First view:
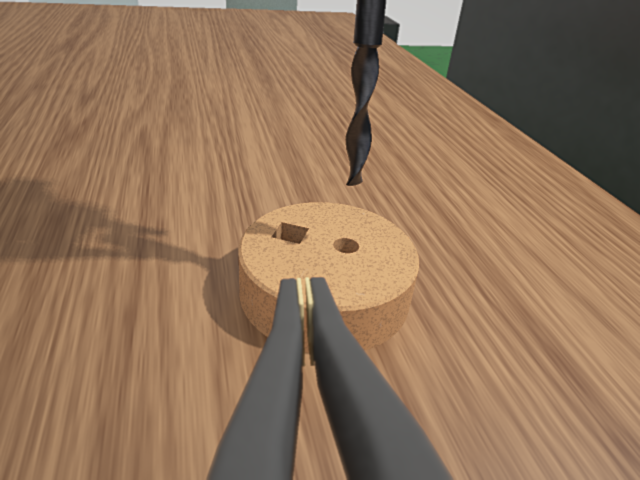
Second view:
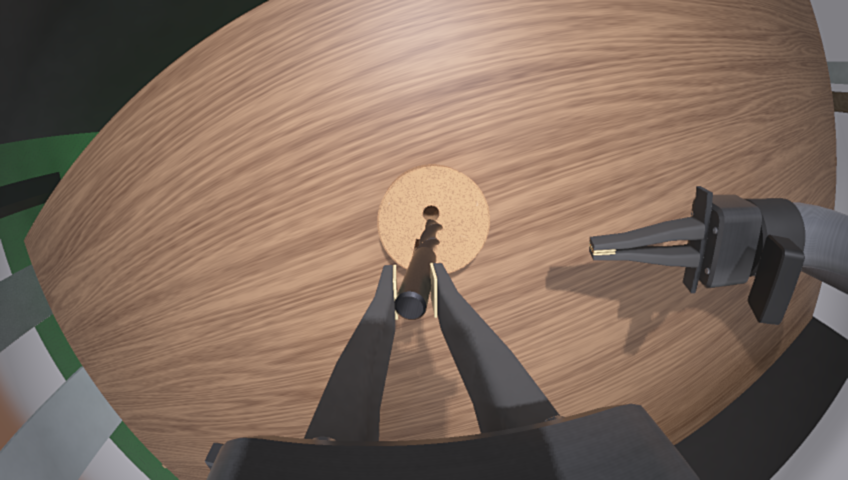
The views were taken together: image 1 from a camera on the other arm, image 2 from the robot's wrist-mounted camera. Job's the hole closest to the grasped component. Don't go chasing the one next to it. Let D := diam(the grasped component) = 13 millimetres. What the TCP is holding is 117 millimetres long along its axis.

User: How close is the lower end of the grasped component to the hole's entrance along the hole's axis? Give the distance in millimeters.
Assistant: 39.3 mm
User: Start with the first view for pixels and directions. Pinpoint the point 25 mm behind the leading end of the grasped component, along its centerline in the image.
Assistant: (359, 133)
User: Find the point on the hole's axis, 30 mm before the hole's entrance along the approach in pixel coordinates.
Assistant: (352, 198)
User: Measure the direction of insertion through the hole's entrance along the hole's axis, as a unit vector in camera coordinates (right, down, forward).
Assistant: [-0.07, 0.82, 0.57]
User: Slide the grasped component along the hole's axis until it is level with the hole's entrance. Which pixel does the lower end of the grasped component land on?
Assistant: (346, 245)
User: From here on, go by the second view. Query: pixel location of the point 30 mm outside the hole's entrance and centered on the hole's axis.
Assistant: (433, 222)
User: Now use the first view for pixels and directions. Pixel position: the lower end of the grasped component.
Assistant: (354, 182)
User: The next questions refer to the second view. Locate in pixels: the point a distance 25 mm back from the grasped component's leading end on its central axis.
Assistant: (431, 235)
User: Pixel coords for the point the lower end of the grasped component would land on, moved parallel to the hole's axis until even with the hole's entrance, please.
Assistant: (431, 213)
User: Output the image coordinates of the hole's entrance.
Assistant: (431, 213)
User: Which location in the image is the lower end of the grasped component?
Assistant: (434, 224)
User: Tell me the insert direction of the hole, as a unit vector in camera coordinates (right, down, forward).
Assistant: [-0.04, -0.29, 0.96]
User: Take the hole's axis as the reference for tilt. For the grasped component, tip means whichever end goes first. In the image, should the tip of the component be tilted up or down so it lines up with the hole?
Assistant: down
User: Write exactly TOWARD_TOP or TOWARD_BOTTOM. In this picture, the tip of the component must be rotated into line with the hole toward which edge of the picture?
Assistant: TOWARD_BOTTOM
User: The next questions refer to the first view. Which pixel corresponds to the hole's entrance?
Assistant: (346, 245)
